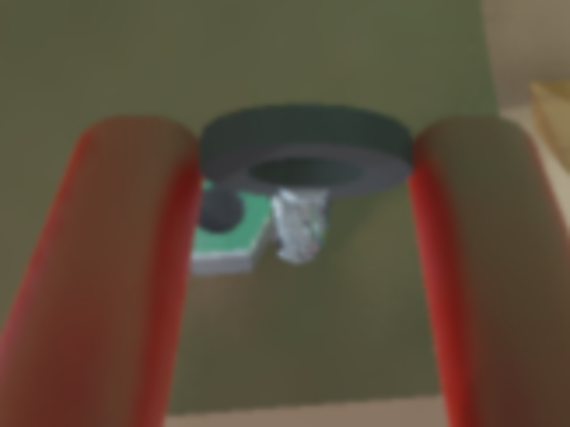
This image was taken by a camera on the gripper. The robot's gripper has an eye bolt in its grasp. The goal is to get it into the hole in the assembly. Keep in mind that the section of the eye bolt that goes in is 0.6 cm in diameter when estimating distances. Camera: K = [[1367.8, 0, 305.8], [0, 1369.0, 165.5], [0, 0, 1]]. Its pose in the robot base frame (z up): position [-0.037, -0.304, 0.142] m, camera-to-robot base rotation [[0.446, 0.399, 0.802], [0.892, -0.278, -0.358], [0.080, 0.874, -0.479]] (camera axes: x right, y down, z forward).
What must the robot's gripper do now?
Swing the eye bolt's rear end 13° to the far side, pivoting on its tip. Shift the eye bolt 9 mm left and 10 mm to the far side. Then push it straight in.
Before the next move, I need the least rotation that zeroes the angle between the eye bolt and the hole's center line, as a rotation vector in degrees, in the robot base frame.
[-6, -12, 0]
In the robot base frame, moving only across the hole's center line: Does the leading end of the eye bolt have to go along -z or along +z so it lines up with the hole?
-z
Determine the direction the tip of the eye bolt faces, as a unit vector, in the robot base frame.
[0.87, -0.44, -0.23]
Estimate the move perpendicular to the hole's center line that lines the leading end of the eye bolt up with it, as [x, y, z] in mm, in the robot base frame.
[-4.2, -8.4, -9.8]
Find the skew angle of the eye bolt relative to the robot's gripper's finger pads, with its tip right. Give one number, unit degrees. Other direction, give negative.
-1
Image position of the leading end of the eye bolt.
(298, 236)
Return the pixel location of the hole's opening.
(218, 209)
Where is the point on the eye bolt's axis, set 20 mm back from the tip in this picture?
(302, 194)
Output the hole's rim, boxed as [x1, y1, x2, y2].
[190, 185, 246, 234]
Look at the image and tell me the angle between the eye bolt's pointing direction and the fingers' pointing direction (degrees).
39
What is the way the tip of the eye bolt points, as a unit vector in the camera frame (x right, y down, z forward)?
[-0.02, 0.26, 0.96]
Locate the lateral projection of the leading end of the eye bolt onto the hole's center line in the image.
(213, 167)
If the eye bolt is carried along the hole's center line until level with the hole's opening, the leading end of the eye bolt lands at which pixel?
(299, 275)
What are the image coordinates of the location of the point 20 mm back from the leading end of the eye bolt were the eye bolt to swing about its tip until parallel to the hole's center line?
(298, 151)
